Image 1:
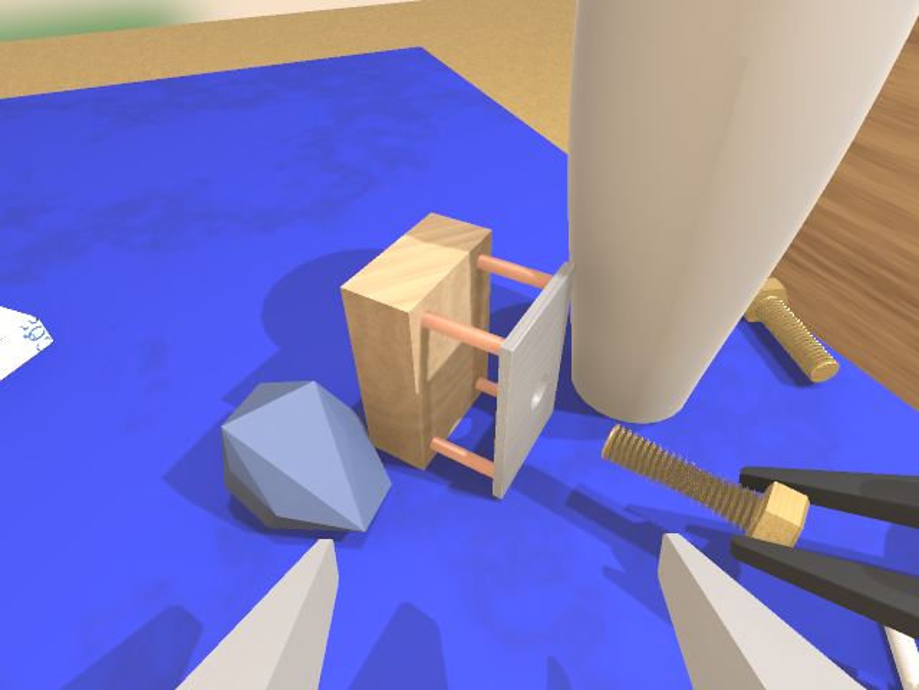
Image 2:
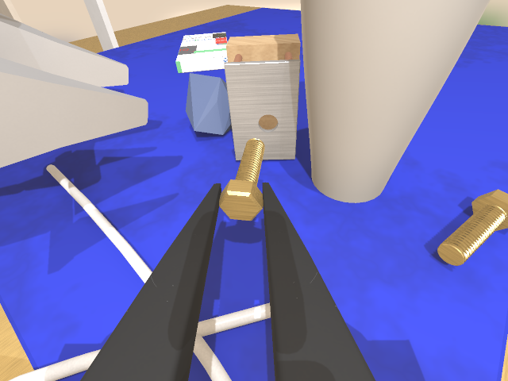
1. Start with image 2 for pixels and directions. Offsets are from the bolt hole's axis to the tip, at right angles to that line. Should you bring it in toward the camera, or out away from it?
In toward the camera
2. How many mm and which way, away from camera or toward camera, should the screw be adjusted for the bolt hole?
1.0 mm toward the camera.
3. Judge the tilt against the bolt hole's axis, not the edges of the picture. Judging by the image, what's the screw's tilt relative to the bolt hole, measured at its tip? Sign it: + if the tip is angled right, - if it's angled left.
5.8°
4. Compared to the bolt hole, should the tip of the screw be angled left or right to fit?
Left.
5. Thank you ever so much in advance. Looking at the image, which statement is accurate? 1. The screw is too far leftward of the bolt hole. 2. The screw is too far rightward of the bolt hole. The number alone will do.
1
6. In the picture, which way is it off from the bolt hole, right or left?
left
